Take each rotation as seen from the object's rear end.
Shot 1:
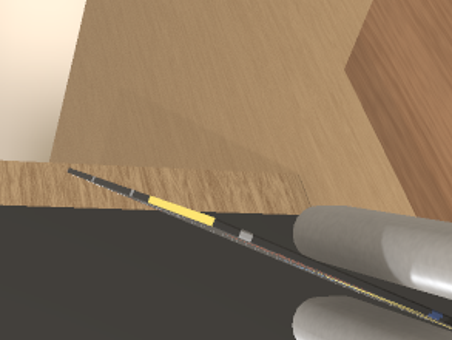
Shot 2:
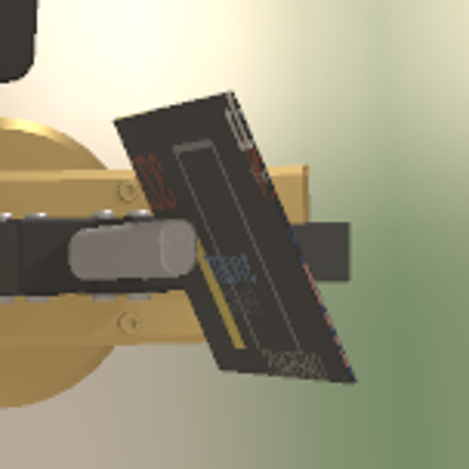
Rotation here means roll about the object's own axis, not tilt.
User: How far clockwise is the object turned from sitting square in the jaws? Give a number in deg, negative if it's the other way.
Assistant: 23

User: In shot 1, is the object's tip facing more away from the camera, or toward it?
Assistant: Away

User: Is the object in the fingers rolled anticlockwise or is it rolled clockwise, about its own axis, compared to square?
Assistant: Clockwise
